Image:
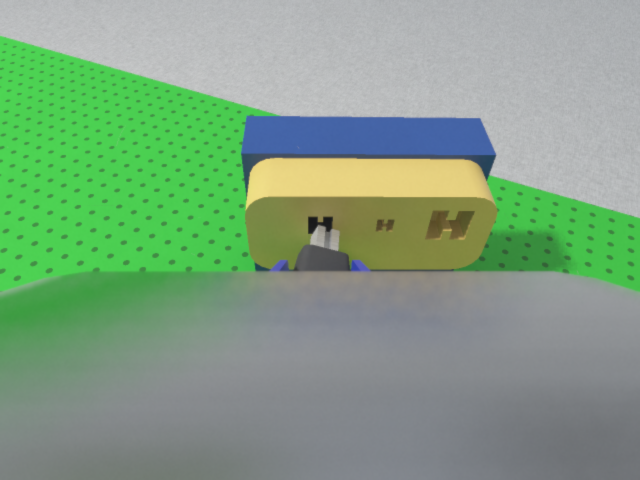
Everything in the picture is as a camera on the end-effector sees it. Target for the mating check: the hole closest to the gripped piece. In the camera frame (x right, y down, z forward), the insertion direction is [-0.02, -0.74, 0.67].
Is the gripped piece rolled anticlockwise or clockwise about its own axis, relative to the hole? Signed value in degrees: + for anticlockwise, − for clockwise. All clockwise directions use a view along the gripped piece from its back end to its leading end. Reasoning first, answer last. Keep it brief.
Across its leading end, its midline runs from x=315, y=230 to x=335, y=235
Matched to the hole, that would run from x=314, y=232 to x=335, y=234
So it's rolled about 18° clockwise
So: -18
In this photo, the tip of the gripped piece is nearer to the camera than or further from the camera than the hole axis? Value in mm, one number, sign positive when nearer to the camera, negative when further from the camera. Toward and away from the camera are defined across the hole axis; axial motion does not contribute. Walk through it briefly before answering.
Leading end at x=325, y=233, hole at x=320, y=225
Gap along the axis ≈ 1.1 mm
Pushed straight in, it lands at x=325, y=231
Its miss has a component of 6.1 px further from the camera
Scale that way ≈ 1.64 px/mm
Offset = 6.1 / 1.64 = 3.7 mm
So: -3.7
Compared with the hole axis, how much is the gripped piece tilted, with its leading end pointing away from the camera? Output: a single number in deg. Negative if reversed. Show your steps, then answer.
If it were straight, the gripped piece would be seen about 47° from end-on
It's seen about 57° from end-on
Its back end leans 57 - 47 = 10° further from the camera, so its leading end points nearer to the camera
So: -10
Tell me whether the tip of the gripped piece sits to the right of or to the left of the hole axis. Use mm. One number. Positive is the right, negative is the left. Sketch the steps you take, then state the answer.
Leading end at x=325, y=233, hole at x=320, y=225
Gap along the axis ≈ 1.1 mm
Pushed straight in, it lands at x=325, y=231
Its miss has a component of 4.6 px to the right
Scale that way ≈ 2.37 px/mm
Offset = 4.6 / 2.37 = 1.9 mm
So: +1.9
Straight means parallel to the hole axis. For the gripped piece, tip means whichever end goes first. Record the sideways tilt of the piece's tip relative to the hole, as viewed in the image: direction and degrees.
Right, 6°
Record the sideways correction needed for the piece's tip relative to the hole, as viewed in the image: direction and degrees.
Left, 6°
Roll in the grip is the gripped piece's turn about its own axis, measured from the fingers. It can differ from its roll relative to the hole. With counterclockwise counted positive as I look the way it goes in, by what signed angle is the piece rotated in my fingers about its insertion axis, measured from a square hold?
-19°
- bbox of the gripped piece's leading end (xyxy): [311, 225, 338, 240]
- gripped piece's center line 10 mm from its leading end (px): x=323, y=253
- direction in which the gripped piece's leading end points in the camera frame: [0.08, -0.84, 0.54]
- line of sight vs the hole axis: 46°
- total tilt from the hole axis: 11°
